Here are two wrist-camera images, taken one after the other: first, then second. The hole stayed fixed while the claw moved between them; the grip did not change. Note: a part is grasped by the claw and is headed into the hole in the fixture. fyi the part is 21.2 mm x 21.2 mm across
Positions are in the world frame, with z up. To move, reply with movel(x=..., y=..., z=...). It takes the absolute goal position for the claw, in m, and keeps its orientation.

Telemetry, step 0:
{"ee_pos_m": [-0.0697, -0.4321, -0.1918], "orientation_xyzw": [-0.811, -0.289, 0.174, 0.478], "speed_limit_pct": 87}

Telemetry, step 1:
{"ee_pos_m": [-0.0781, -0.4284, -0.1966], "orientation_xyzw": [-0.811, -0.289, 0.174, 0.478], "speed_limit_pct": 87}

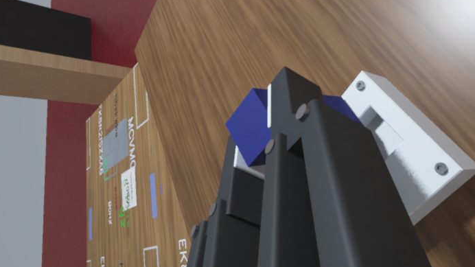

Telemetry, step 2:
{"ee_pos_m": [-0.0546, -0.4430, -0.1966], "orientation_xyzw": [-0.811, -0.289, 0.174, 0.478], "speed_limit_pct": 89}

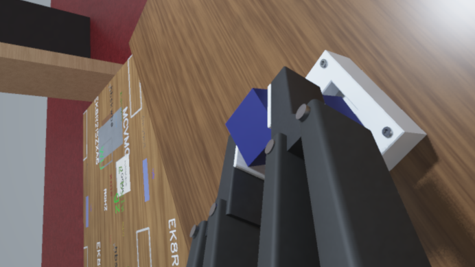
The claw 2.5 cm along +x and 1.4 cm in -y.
movel(x=-0.0296, y=-0.4570, z=-0.1966)
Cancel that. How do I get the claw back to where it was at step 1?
movel(x=-0.0781, y=-0.4284, z=-0.1966)
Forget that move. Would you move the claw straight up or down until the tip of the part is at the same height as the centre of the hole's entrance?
movel(x=-0.0546, y=-0.4430, z=-0.1979)
